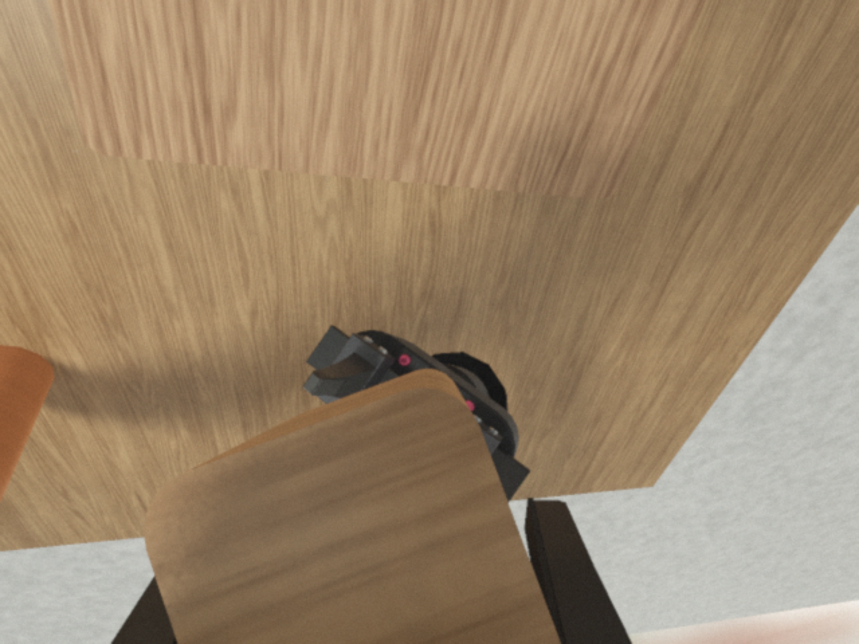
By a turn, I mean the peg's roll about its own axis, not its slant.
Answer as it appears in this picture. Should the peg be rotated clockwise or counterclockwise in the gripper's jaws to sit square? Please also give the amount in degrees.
Clockwise, 19.0°

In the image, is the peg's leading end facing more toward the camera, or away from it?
Away
